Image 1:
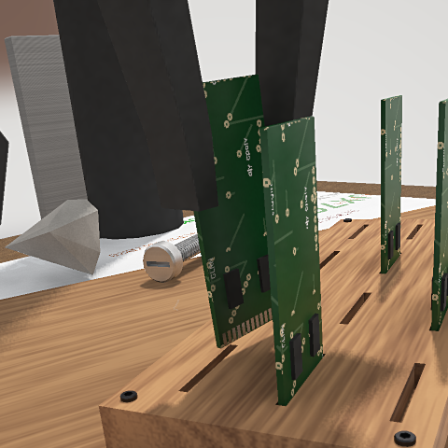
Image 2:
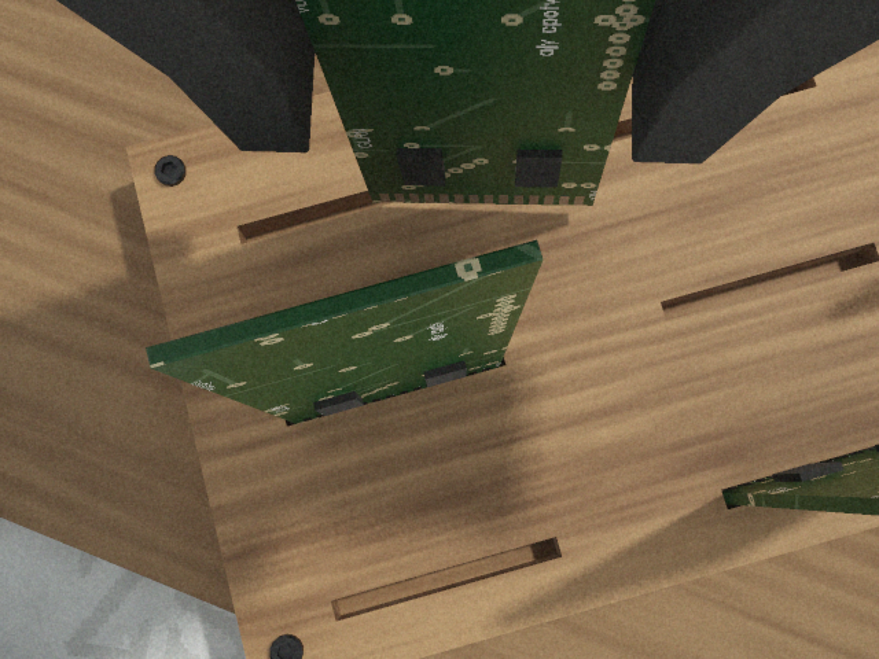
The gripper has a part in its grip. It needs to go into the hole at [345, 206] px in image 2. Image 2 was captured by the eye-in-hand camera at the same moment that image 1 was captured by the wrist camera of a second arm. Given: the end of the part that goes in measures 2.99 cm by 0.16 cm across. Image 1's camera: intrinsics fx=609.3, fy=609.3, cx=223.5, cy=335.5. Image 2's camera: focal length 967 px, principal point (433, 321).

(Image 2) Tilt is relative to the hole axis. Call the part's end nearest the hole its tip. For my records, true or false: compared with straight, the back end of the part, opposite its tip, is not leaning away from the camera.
False

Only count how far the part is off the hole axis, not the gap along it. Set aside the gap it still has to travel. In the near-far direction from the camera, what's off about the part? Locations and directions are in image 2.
It's too near the camera.

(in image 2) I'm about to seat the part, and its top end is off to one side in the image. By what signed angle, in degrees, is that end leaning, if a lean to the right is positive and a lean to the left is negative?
-2.2°

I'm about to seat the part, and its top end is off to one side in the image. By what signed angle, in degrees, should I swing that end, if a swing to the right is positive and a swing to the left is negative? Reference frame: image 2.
2.2°

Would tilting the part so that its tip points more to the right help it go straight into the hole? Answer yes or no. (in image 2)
no

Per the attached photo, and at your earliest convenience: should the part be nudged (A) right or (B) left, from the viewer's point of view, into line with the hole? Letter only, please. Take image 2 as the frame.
B

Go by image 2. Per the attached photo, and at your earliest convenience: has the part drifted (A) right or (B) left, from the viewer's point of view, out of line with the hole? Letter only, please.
A

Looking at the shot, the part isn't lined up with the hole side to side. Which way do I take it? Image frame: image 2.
Left

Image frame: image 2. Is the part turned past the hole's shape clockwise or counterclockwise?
clockwise

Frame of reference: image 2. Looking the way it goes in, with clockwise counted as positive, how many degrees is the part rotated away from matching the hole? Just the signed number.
+17.6
